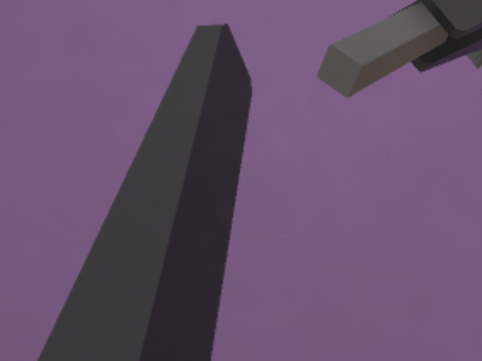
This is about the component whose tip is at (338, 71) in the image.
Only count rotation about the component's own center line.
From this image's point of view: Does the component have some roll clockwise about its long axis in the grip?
no

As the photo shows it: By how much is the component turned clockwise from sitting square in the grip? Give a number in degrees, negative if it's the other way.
-19

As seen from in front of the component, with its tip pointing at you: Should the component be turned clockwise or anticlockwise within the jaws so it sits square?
clockwise

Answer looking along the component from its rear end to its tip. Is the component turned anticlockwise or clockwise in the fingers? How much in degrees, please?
19 degrees clockwise
